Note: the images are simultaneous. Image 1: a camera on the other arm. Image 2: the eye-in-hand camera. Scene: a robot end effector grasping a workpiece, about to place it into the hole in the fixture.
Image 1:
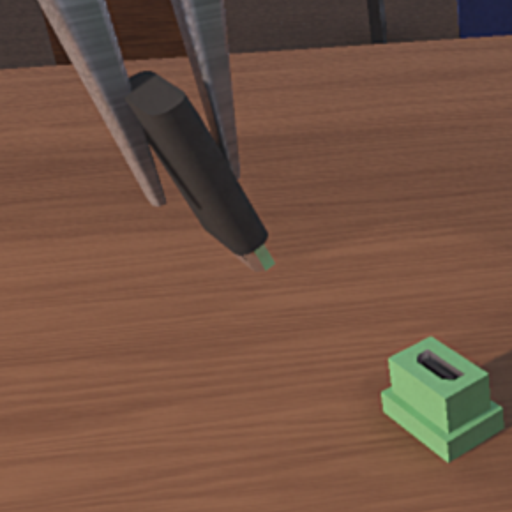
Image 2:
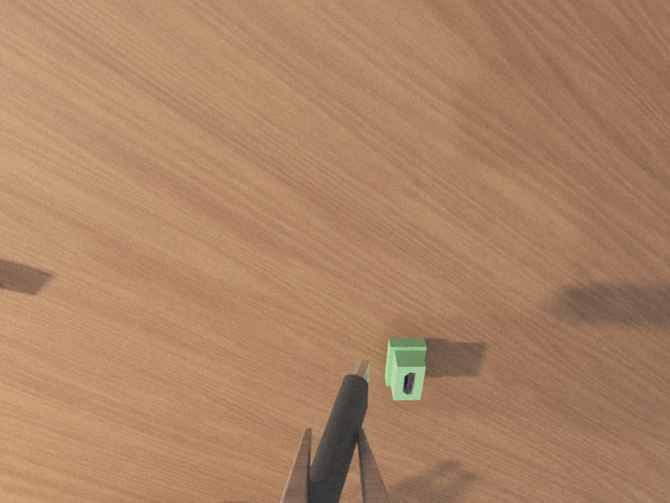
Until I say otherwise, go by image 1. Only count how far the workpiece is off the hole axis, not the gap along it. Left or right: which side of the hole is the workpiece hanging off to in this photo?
left
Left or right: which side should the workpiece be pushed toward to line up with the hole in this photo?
right
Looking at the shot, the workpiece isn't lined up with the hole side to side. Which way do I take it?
Right
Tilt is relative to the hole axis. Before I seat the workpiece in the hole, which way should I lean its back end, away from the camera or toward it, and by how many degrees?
Away from the camera, by 15 degrees.
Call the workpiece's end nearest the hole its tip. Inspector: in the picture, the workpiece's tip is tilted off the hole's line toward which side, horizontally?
Right
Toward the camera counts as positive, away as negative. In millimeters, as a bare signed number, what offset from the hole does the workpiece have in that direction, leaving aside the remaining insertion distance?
-20.7
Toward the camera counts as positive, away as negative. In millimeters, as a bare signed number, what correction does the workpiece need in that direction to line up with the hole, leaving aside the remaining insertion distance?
20.7
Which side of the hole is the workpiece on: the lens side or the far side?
the far side
